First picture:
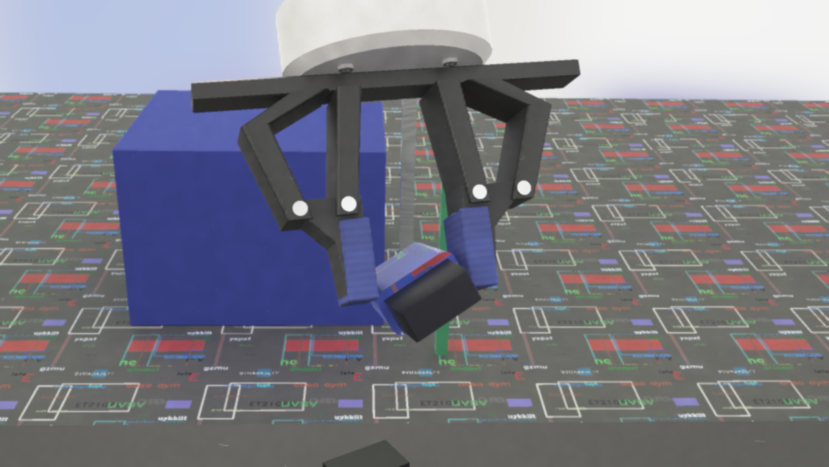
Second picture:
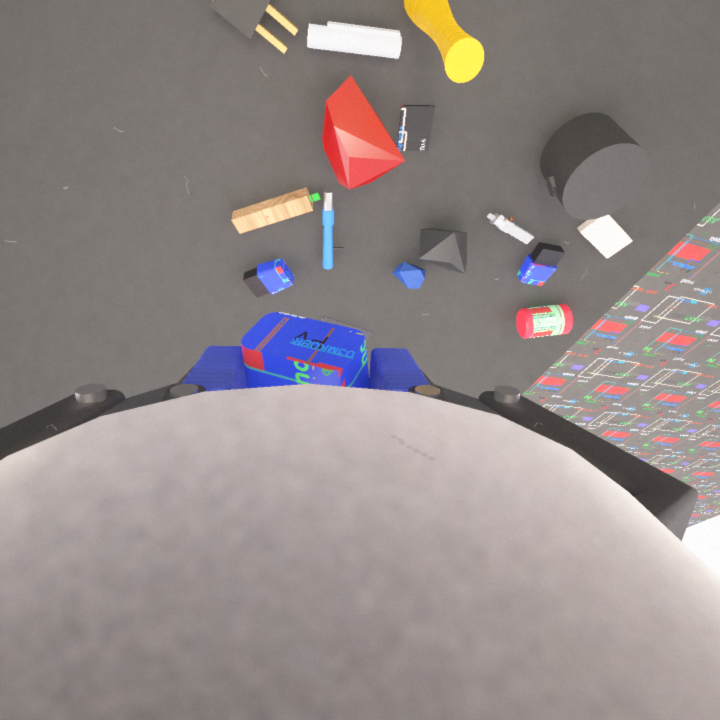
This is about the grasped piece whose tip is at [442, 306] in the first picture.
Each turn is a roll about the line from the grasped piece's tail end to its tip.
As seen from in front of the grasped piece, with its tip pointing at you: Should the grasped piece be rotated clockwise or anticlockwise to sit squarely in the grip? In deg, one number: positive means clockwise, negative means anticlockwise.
26
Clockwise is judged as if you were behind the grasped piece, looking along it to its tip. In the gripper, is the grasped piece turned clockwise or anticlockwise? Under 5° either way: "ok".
clockwise
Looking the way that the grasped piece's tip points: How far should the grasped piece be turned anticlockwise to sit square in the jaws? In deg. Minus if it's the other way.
26
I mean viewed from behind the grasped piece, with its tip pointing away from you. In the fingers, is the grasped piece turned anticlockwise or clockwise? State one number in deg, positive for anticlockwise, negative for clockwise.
-26
